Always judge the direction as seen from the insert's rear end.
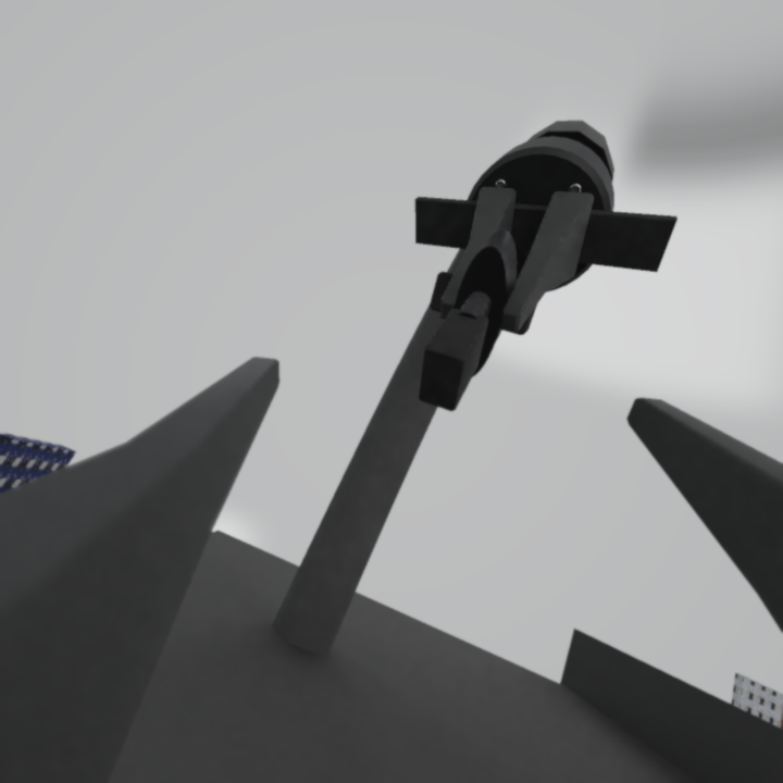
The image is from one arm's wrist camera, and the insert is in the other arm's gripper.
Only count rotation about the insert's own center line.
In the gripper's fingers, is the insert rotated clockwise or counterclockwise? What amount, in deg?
counterclockwise, 6°

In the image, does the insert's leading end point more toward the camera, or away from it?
toward
